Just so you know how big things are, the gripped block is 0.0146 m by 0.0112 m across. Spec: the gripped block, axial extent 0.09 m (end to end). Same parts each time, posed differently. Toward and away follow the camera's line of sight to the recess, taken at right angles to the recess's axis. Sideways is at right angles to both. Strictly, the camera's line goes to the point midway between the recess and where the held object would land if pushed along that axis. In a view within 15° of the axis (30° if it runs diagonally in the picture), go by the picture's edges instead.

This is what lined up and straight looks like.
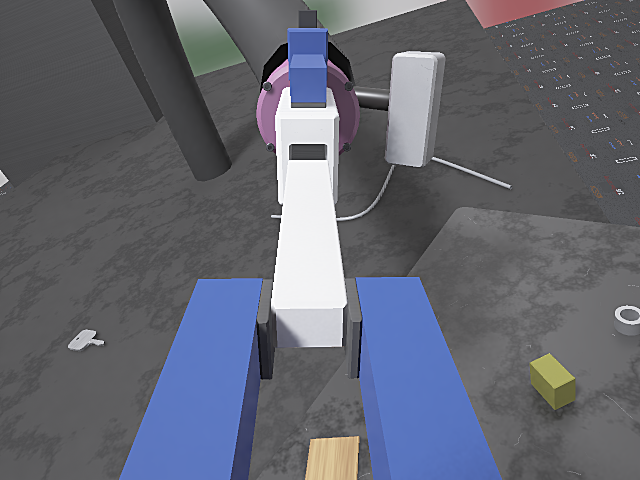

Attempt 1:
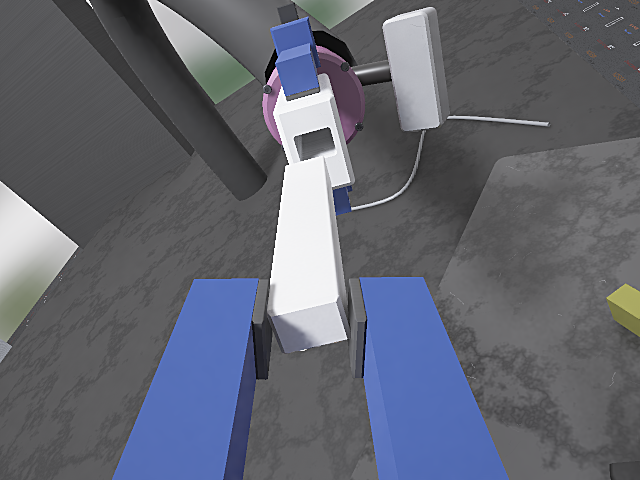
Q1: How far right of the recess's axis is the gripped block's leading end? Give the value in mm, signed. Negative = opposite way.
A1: -3
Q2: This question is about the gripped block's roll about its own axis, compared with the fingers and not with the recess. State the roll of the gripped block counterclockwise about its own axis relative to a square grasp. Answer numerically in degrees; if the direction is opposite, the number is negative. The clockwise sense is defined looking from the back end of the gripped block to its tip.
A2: 15
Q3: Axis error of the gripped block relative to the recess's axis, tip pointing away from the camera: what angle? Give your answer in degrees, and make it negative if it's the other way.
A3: 0
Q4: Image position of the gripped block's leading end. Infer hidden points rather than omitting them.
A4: [308, 174]

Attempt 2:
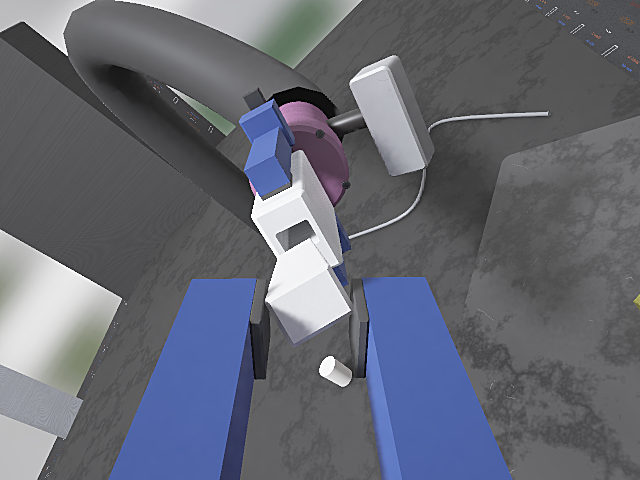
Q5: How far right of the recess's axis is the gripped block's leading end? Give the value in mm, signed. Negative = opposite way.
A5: 1
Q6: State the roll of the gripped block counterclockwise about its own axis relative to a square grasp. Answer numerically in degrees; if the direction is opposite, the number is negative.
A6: 30
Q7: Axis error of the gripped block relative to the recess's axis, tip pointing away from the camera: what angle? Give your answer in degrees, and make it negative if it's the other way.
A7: 23
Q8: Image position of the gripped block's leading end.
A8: [301, 259]

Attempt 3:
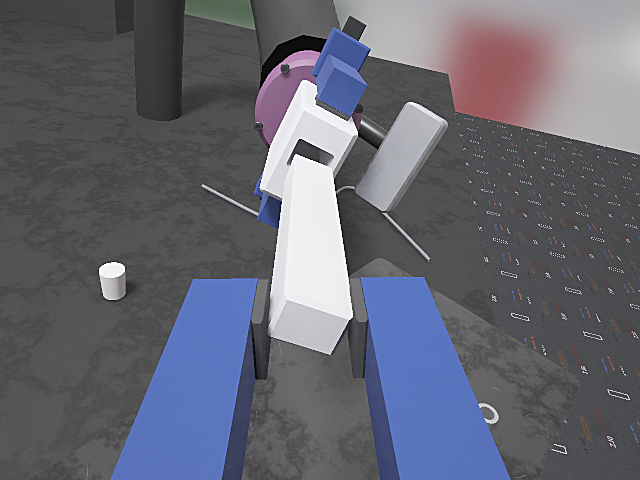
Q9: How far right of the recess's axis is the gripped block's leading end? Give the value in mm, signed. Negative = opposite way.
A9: -1
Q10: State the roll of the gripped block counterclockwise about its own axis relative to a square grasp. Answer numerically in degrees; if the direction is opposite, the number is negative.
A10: -22
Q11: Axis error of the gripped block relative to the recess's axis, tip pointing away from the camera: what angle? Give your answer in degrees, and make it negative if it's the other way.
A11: 0
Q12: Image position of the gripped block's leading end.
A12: [308, 174]

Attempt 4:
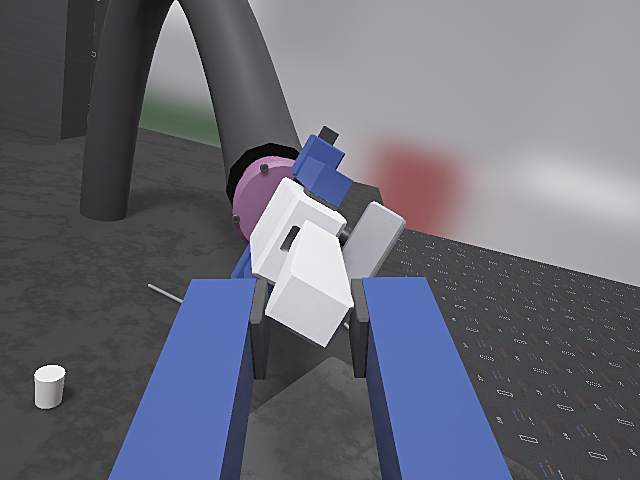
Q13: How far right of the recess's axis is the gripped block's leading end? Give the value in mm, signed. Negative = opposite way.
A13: 5
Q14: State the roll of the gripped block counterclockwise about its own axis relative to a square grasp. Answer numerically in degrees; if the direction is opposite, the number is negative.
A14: -31
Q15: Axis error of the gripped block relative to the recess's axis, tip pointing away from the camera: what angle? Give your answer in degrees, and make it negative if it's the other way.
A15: 10
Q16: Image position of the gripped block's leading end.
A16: [315, 241]

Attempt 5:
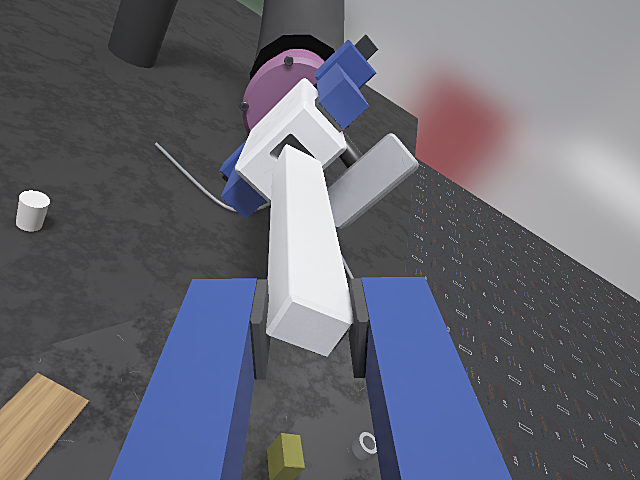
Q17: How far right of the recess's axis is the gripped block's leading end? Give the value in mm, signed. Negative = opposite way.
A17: 1
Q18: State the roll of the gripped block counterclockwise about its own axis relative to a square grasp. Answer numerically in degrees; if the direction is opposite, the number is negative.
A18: -29
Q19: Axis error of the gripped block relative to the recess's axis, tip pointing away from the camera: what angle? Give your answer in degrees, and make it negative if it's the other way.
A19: -2
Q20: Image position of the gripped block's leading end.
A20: [296, 165]
